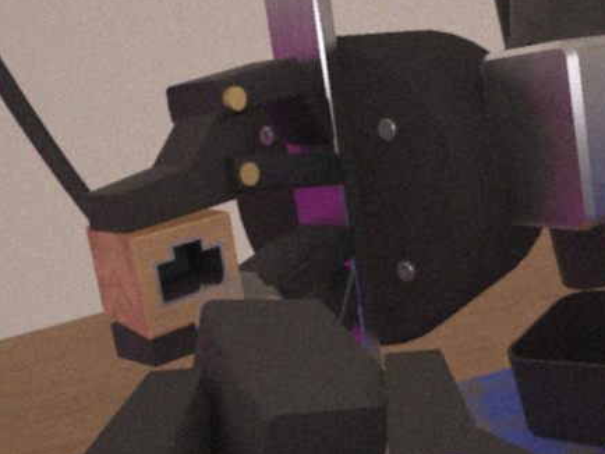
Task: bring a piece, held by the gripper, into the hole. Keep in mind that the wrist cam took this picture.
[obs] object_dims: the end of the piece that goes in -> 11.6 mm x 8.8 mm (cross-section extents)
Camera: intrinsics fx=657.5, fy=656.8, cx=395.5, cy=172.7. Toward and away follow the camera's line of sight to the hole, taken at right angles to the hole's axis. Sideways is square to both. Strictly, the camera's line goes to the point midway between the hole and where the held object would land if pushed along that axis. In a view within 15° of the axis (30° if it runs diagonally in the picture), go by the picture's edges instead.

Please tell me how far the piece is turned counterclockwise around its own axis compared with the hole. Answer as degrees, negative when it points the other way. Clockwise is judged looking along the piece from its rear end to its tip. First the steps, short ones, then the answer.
Across its tip, its midline runs from (197, 303) to (269, 303)
Matched to the hole, that would run from (197, 312) to (269, 294)
So it's rolled about 15° clockwise
Answer: -15
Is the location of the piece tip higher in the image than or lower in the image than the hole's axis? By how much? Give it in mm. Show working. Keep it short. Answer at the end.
Tip at (234, 303), hole at (192, 273)
Gap along the axis ≈ 14.2 mm
Pushed straight in, it lands at (194, 289)
Its miss has a component of 14.0 px down in the image
Scale that way ≈ 5.86 px/mm
Offset = 14.0 / 5.86 = 2.4 mm
Answer: Lower, 2.4 mm
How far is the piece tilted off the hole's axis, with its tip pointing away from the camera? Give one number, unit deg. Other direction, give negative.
11
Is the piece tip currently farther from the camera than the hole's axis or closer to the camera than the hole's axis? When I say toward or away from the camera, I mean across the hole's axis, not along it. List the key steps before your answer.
Tip at (234, 303), hole at (192, 273)
Gap along the axis ≈ 14.2 mm
Pushed straight in, it lands at (194, 289)
Its miss has a component of 7.6 px farther from the camera
Scale that way ≈ 5.14 px/mm
Offset = 7.6 / 5.14 = 1.5 mm
Answer: Farther
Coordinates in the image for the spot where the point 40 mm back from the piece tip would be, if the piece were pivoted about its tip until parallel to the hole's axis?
(406, 366)
